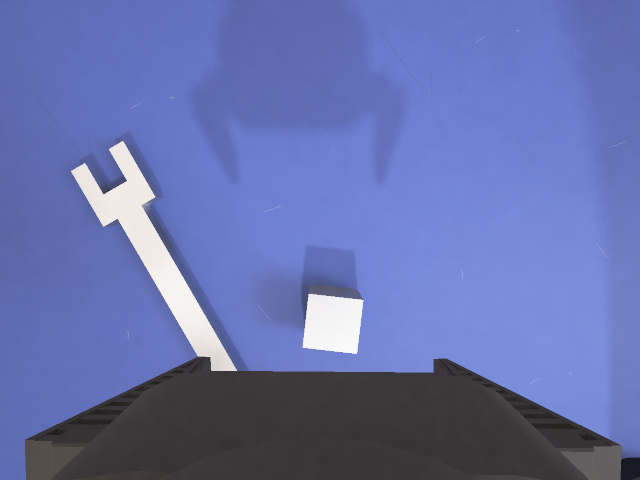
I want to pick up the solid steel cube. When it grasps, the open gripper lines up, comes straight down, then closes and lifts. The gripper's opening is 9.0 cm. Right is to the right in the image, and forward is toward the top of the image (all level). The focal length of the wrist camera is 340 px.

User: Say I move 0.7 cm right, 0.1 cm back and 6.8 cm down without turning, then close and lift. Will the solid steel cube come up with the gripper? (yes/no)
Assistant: no
